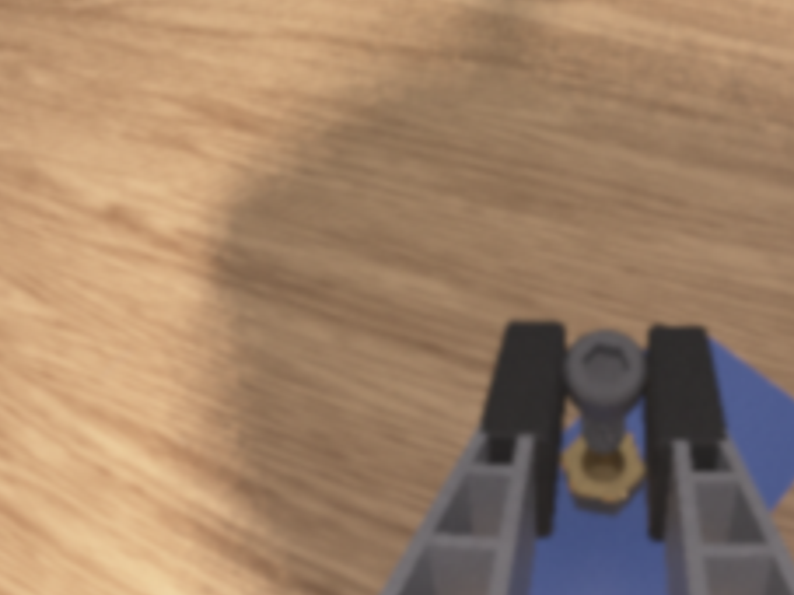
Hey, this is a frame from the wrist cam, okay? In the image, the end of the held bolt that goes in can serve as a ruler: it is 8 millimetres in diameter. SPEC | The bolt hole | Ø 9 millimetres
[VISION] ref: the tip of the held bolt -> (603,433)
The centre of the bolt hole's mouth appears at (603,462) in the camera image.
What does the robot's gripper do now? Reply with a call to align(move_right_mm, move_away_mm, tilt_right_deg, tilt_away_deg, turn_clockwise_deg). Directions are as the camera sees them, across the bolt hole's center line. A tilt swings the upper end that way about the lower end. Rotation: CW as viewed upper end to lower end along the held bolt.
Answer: align(0.1, 0.0, 0, 0, 0)

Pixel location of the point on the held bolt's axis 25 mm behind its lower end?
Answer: (605,376)

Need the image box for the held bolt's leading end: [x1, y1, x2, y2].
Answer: [582, 413, 624, 453]

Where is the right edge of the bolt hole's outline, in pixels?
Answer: (625,463)

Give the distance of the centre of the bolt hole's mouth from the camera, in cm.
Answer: 15.8 cm

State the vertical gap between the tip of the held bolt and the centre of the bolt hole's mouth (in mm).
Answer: 17 mm

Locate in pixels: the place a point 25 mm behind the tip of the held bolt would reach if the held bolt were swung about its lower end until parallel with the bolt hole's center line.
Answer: (605,376)

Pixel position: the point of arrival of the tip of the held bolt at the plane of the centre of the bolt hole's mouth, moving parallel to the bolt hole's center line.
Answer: (602,462)

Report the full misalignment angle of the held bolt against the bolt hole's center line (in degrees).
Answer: 0°
